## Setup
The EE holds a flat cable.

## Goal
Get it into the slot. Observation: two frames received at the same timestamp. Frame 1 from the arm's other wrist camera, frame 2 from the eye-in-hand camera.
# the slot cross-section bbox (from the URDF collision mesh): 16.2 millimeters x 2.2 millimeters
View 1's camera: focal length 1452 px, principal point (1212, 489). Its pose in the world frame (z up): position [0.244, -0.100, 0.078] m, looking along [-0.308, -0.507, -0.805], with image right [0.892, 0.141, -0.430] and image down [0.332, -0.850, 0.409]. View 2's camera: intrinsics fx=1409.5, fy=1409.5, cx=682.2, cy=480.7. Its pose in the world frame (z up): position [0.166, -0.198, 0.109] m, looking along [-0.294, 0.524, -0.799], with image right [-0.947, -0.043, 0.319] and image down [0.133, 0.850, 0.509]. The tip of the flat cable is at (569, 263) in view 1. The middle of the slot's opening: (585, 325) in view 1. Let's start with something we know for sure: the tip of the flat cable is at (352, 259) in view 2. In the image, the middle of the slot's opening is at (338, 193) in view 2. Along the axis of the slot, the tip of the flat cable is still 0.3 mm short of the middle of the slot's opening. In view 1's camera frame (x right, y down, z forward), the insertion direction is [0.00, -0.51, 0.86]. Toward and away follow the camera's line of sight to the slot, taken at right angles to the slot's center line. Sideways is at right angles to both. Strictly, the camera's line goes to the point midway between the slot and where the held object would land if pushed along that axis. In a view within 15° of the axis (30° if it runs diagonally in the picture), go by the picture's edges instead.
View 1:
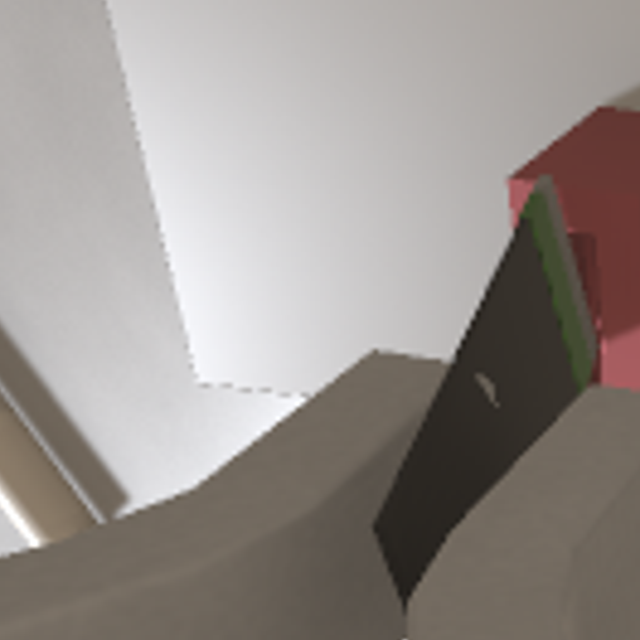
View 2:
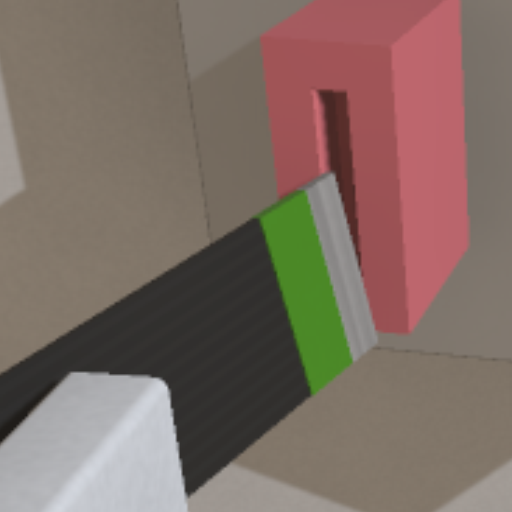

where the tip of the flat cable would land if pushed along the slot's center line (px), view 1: (570, 262)
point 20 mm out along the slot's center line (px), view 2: (243, 292)
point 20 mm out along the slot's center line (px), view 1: (482, 441)

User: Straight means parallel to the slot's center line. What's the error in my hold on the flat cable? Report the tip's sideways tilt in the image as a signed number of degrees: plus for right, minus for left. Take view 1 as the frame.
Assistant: -8.9°
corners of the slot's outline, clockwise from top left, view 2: (316, 92), (343, 94), (359, 286), (334, 284)
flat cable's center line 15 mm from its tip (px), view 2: (243, 338)
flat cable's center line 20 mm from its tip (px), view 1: (531, 367)
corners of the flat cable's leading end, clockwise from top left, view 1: (538, 175), (550, 174), (598, 346), (586, 347)
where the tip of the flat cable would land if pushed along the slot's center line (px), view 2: (353, 258)

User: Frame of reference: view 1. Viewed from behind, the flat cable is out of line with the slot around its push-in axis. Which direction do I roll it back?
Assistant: Clockwise

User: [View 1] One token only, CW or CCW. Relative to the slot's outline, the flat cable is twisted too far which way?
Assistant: CCW

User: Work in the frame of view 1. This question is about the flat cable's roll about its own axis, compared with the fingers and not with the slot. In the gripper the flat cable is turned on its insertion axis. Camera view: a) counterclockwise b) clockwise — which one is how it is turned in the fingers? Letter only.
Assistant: a

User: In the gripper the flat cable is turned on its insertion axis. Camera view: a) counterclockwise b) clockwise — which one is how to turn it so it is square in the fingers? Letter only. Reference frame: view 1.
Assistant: b

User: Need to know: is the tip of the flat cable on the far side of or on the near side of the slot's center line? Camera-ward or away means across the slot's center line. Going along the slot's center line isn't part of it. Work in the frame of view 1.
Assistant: near side

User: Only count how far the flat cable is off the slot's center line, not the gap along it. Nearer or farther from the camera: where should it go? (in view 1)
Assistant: farther

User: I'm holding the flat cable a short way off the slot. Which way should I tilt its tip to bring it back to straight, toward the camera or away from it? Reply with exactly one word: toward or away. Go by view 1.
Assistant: toward

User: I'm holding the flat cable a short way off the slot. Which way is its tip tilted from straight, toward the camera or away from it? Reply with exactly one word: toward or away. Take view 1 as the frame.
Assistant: away
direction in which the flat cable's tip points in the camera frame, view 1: [-0.24, -0.49, 0.84]
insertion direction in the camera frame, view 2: [0.12, -0.52, 0.85]
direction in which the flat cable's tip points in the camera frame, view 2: [0.35, -0.51, 0.78]
